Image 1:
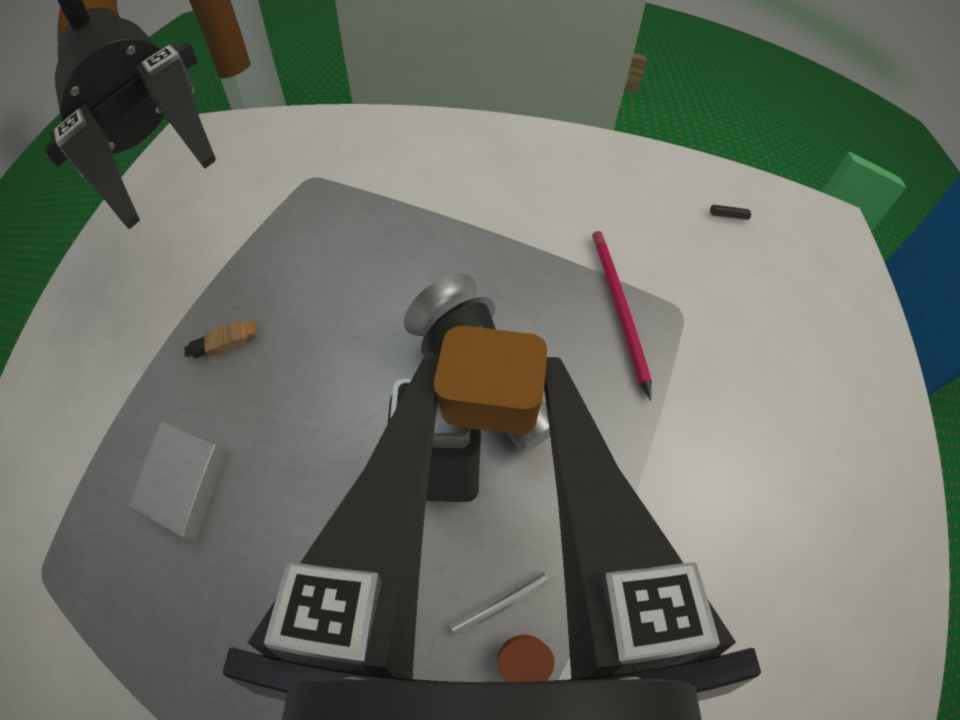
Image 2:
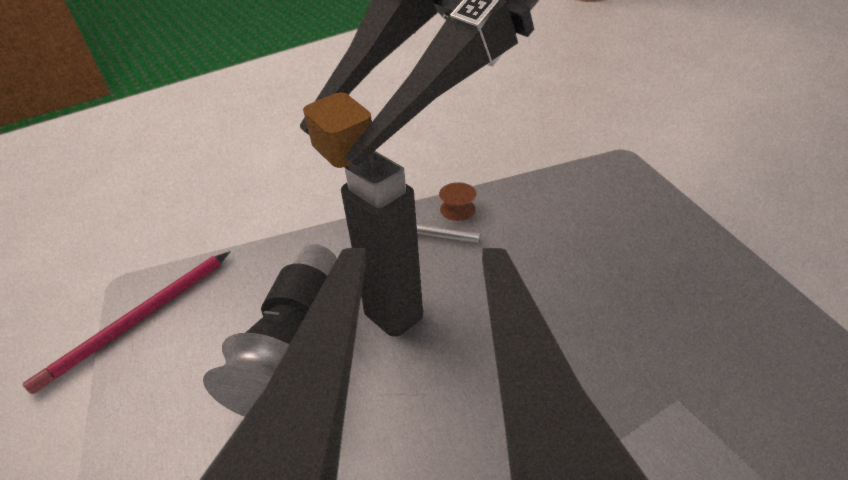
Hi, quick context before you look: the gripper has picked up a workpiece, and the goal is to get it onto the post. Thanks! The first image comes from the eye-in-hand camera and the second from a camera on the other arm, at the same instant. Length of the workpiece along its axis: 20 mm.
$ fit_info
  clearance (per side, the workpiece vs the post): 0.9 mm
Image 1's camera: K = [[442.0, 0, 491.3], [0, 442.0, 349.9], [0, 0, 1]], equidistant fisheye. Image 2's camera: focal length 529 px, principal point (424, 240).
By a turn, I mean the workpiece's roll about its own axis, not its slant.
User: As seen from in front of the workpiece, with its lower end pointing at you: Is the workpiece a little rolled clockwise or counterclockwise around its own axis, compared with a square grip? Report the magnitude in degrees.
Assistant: counterclockwise, 8 degrees
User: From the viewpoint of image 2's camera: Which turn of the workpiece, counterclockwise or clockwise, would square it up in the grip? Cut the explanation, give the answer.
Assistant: counterclockwise
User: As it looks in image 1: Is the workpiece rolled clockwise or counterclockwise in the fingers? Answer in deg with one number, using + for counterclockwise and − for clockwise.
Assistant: -8
